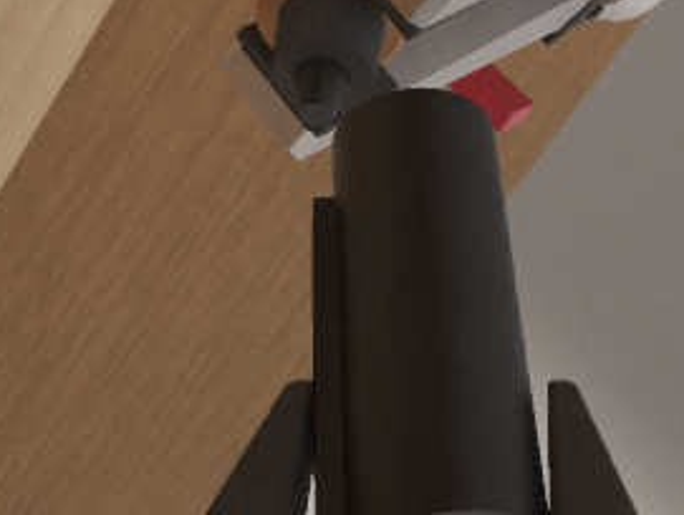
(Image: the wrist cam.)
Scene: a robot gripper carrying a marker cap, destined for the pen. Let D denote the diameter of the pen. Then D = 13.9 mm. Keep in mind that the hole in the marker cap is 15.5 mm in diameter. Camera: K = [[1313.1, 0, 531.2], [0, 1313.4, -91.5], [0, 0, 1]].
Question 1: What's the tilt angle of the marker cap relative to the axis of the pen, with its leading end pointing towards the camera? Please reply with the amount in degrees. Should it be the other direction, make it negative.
+2
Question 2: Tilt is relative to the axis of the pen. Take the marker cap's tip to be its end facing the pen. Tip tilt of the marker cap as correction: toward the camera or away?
As correction, the tip should be tilted 2° away from the camera.
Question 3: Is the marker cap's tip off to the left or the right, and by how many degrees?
The left, 8°
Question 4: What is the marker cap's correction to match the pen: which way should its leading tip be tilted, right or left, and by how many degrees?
Right, 8 degrees
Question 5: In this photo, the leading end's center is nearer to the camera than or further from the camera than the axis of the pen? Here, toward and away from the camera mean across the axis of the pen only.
Nearer
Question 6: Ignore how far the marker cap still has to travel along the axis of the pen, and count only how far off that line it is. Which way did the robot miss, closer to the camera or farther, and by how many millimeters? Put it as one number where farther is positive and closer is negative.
-3.3 mm
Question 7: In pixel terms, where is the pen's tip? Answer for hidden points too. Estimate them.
x=315, y=115
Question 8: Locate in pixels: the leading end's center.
x=413, y=140
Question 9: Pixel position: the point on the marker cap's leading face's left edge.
x=332, y=139
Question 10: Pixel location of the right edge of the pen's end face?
x=333, y=117
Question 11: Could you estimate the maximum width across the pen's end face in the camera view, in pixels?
35 px
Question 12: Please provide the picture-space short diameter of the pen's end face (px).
24 px
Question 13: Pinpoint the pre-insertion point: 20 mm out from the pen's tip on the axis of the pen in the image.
x=291, y=253
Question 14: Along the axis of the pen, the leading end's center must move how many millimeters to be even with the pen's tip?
5.1 mm
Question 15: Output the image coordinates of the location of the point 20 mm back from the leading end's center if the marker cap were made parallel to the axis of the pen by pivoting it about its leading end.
x=400, y=285
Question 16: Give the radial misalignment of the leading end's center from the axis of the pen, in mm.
12.2 mm
